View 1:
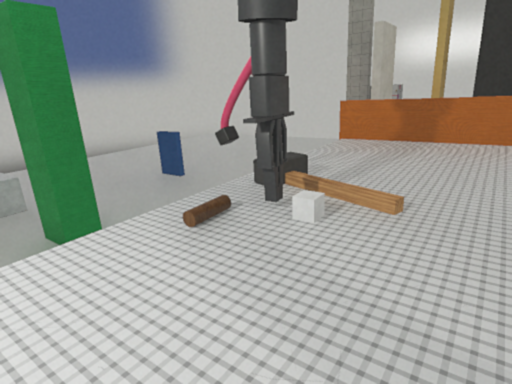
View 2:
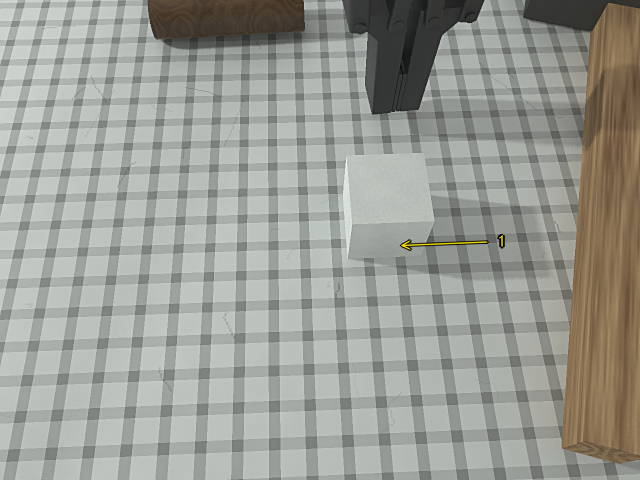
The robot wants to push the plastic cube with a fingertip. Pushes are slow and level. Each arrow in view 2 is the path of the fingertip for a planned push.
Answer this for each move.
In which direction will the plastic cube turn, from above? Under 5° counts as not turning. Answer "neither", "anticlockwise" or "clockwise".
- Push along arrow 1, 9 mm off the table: clockwise
